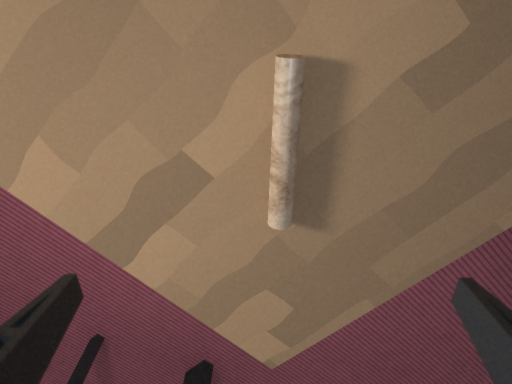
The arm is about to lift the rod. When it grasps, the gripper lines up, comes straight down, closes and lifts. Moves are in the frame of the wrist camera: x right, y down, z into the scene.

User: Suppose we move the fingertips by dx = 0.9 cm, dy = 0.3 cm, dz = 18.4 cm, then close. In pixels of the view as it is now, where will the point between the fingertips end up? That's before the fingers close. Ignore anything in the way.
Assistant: (270, 229)

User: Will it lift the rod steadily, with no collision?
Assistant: No
